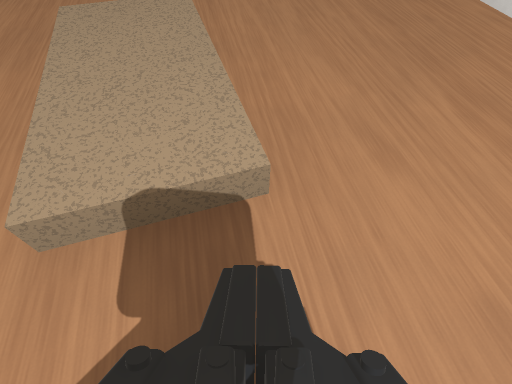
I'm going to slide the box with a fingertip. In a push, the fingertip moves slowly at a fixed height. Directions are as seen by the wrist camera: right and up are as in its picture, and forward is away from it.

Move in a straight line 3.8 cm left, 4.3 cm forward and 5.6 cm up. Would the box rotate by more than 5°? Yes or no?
No
